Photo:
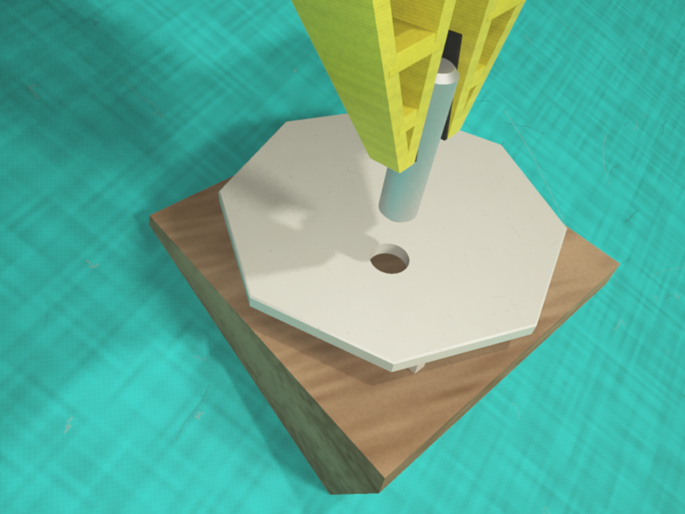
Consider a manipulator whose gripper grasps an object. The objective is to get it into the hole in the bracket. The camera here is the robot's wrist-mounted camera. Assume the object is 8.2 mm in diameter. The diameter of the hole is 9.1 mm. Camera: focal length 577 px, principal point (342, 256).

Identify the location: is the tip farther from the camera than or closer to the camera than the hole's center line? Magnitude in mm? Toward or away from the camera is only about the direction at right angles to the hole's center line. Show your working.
Tip at (396, 212), hole at (389, 258)
Gap along the axis ≈ 13.9 mm
Pushed straight in, it lands at (387, 256)
Its miss has a component of 1.5 px farther from the camera
Scale that way ≈ 3.32 px/mm
Offset = 1.5 / 3.32 = 0.5 mm
Answer: farther, 0.5 mm

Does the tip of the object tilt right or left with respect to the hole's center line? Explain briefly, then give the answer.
Tip at (396, 212)
10 mm back along its center line: (407, 174)
If it were straight, that would be at (404, 176)
The difference has a component of 1.8 px right
At about 5.15 px/mm, that's 1.8 / 5.15 = 0.3 mm
Its rear end leans asin(0.3 / 10) = 2° that way, so its tip points left
Answer: left

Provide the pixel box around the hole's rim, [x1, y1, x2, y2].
[369, 243, 409, 273]

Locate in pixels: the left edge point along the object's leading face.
(383, 209)

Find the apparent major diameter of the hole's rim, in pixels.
40 px

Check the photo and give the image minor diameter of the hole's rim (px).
30 px

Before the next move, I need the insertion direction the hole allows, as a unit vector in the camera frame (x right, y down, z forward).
[-0.09, 0.65, 0.76]

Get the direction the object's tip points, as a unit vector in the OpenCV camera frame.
[-0.13, 0.68, 0.72]

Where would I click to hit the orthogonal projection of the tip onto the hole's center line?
(399, 214)
